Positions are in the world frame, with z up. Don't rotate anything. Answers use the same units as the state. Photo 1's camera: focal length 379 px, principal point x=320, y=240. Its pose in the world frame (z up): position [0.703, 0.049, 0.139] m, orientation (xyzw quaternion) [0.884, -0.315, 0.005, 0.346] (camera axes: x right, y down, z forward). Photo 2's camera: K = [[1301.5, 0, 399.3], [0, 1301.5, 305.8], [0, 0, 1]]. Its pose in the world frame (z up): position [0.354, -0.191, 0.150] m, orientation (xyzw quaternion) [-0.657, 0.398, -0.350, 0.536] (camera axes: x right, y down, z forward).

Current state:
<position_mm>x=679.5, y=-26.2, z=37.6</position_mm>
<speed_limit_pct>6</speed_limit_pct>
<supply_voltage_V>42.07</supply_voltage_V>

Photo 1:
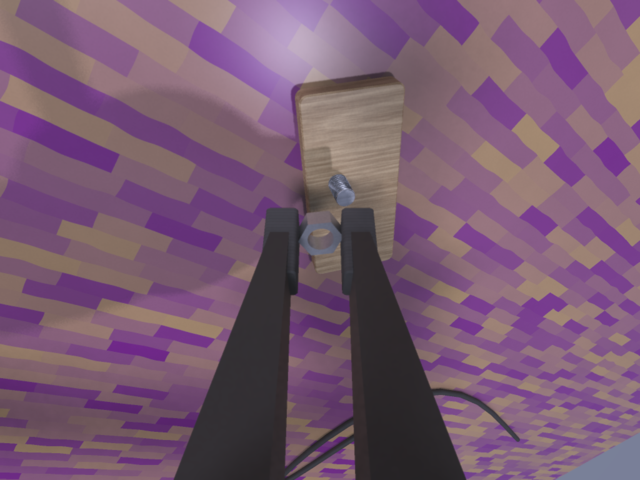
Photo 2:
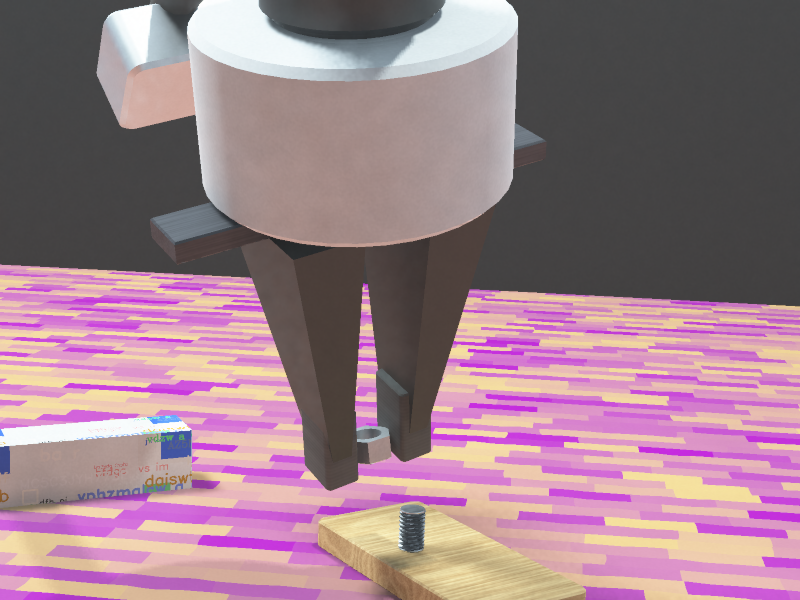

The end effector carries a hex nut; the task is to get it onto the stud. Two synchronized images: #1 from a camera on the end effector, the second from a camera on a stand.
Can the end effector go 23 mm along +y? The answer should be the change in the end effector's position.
x=0.0, y=23.0, z=0.0

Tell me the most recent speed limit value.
6%
